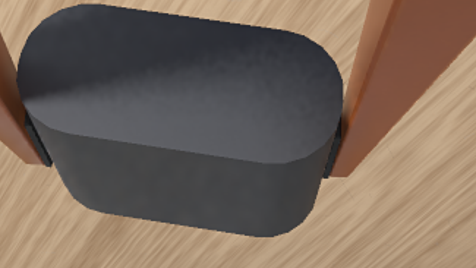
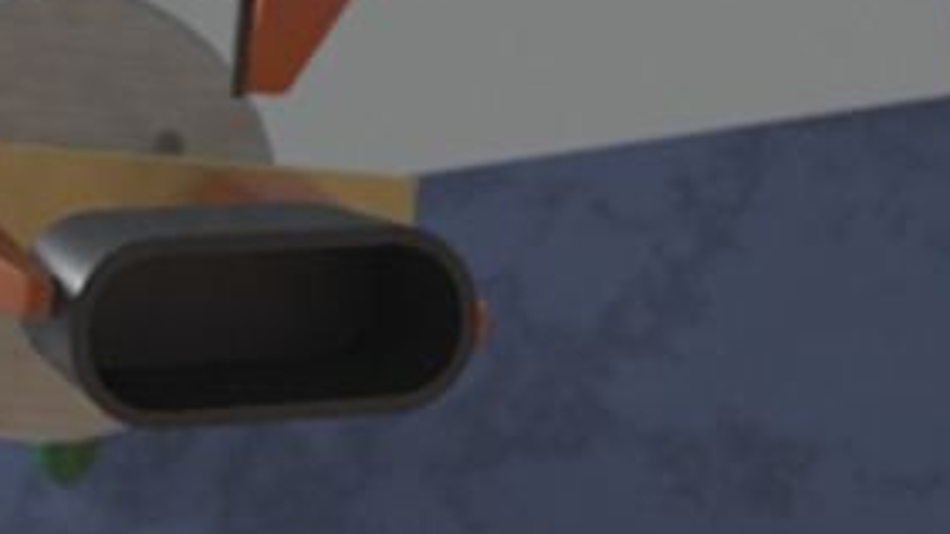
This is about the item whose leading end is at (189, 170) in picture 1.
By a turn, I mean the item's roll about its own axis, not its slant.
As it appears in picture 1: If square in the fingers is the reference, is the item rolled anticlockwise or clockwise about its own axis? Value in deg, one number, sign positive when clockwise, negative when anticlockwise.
6.9

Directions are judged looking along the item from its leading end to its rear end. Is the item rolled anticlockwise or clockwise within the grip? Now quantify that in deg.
Anticlockwise, 6.9°
